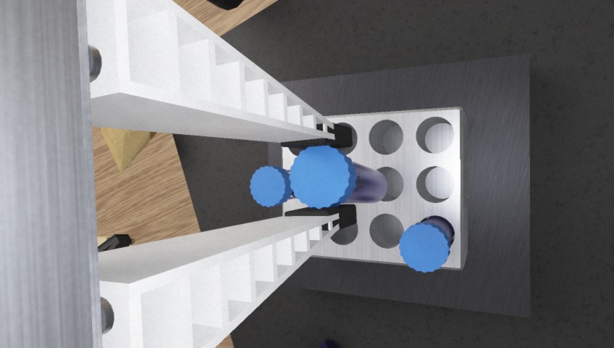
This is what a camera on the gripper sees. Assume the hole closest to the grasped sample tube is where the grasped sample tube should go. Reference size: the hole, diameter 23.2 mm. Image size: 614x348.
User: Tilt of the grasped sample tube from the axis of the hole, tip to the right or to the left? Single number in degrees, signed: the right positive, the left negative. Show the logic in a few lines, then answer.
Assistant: Tip at (371, 186)
50 mm back along its center line: (346, 181)
If it were straight, that would be at (342, 190)
The difference has a component of 4.0 px to the right
At about 1.97 px/mm, that's 4.0 / 1.97 = 2.0 mm
Its rear end leans asin(2.0 / 50) = 2° that way, so its tip points to the left
=> -2
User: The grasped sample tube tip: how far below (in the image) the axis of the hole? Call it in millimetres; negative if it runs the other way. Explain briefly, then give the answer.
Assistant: Tip at (371, 186), hole at (386, 184)
Gap along the axis ≈ 29.9 mm
Pushed straight in, it lands at (383, 184)
Its miss has a component of 0.4 px toward the bottom of the picture
Scale that way ≈ 1.51 px/mm
Offset = 0.4 / 1.51 = 0.3 mm
=> 0.3
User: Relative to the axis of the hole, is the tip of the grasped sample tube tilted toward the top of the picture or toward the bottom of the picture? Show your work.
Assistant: Tip at (371, 186)
50 mm back along its center line: (346, 181)
If it were straight, that would be at (342, 190)
The difference has a component of 9.1 px toward the top of the picture
At about 2.08 px/mm, that's 9.1 / 2.08 = 4.4 mm
Its rear end leans asin(4.4 / 50) = 5° that way, so its tip points toward the bottom of the picture
=> Down
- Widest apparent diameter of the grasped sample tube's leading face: 31 px
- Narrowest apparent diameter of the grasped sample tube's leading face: 30 px
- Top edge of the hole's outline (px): (386, 166)
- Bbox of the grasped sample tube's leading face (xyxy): [356, 171, 386, 201]
